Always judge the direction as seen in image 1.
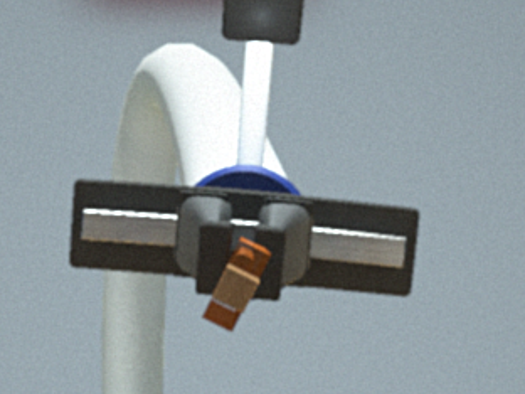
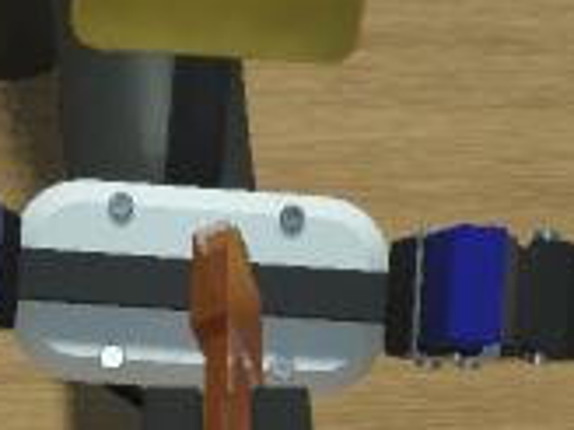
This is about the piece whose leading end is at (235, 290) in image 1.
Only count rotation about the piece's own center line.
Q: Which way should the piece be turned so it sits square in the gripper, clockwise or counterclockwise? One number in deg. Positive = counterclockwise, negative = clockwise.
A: 21

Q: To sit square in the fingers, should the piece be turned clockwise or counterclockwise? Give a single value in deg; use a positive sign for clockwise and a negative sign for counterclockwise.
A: -21
